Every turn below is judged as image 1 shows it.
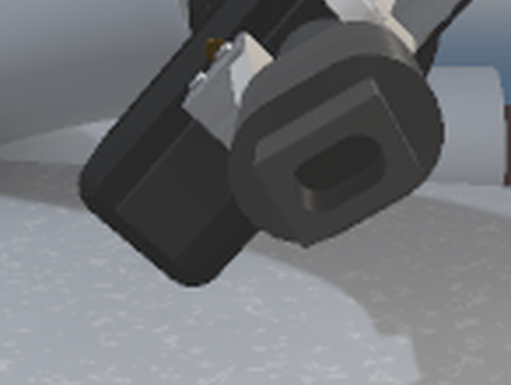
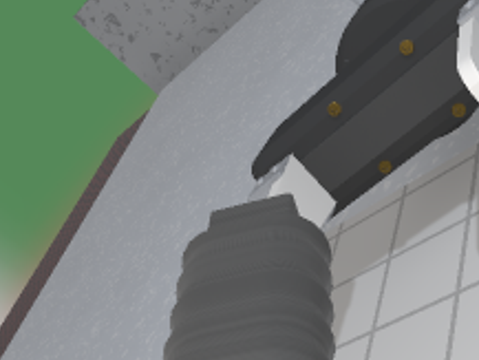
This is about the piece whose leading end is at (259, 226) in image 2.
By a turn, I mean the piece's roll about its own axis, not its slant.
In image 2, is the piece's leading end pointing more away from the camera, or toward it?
away
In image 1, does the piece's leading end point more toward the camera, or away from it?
toward
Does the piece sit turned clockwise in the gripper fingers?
yes
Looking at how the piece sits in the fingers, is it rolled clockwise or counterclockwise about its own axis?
clockwise
